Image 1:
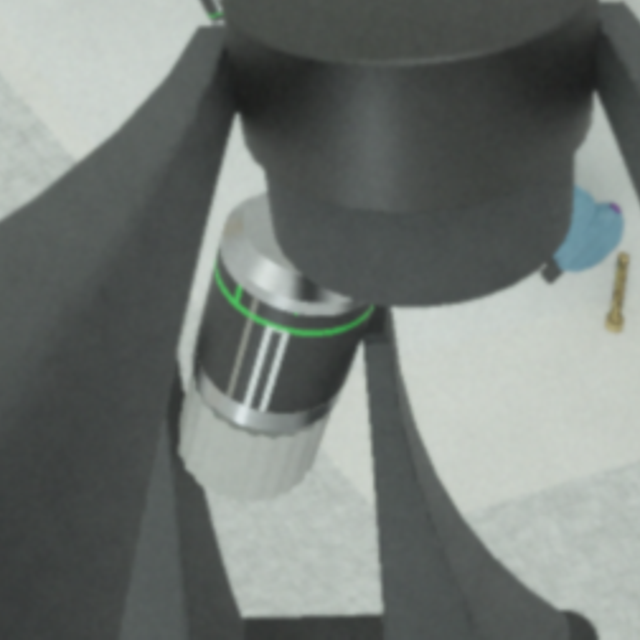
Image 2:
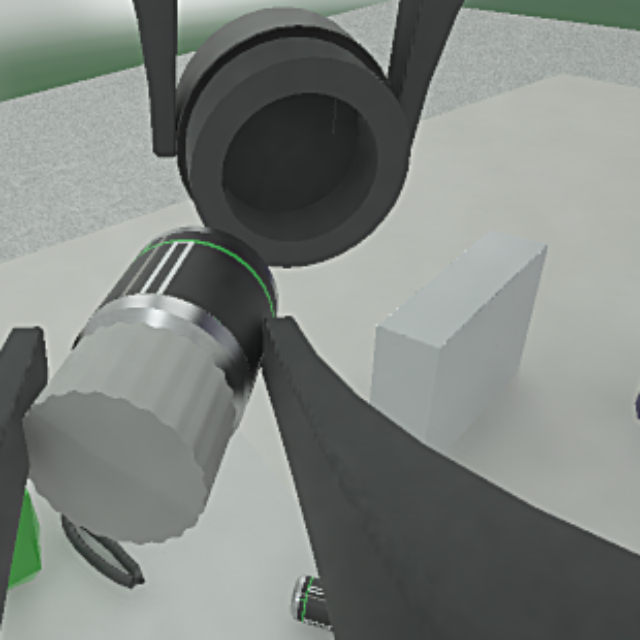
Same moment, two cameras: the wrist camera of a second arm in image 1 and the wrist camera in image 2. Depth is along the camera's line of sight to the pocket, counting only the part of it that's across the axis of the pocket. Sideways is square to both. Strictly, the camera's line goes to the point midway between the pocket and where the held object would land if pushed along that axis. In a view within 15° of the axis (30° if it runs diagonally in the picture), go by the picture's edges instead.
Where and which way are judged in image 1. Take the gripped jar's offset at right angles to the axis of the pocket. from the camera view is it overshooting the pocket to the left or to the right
to the left

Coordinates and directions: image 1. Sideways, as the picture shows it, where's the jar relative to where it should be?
Too far left

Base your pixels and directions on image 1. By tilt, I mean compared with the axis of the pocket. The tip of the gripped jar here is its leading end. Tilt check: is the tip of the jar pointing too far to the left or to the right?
right

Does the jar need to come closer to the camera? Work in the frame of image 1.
Yes.

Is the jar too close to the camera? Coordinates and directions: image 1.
No.
